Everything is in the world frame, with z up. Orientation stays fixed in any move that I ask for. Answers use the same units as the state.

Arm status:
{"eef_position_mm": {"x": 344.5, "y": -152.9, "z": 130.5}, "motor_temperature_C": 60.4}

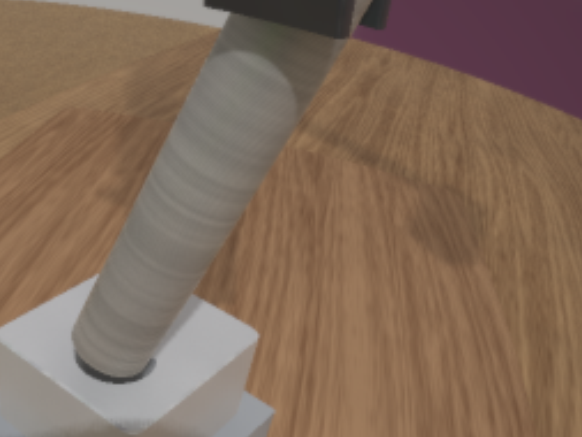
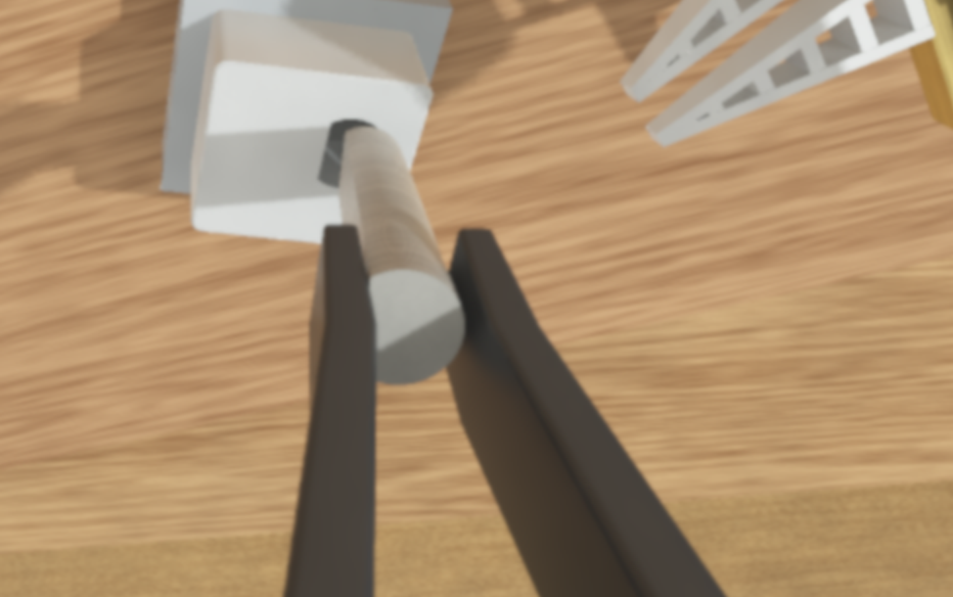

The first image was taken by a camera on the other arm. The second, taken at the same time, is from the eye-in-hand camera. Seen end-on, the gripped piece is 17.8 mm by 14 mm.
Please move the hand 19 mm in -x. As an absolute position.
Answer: {"x": 325.5, "y": -152.9, "z": 130.5}
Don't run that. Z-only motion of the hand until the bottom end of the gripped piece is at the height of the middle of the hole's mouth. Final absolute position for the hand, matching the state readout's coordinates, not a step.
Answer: {"x": 344.5, "y": -152.9, "z": 125.0}
